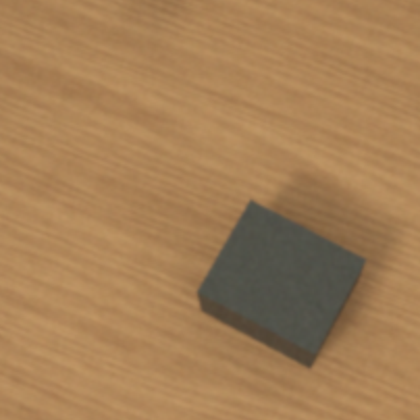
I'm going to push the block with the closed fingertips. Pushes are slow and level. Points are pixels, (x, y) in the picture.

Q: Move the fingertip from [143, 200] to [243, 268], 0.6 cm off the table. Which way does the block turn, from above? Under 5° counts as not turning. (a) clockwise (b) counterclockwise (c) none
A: c
